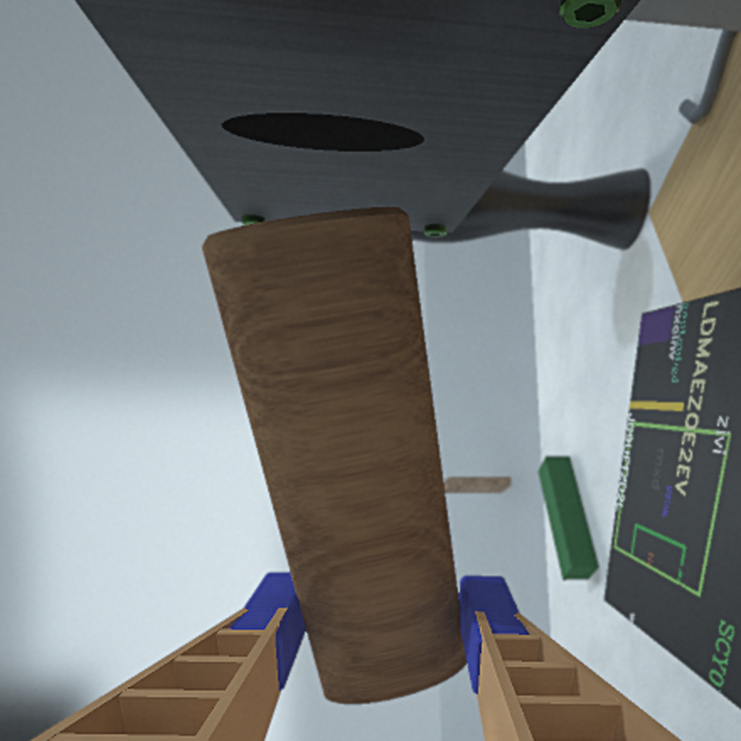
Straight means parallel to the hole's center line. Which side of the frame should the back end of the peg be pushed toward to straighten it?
Left
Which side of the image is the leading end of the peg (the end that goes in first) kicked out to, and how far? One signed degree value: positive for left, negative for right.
10°
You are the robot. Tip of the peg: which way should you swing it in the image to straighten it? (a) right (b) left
a
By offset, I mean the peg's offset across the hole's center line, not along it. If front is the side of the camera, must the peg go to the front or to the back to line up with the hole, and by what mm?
To the back, 9.9 mm.
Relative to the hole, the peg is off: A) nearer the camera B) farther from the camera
A
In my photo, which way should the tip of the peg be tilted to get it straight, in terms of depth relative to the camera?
Away from the camera
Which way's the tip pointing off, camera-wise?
Toward the camera.
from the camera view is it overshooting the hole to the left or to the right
to the left
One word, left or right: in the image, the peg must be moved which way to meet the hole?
right
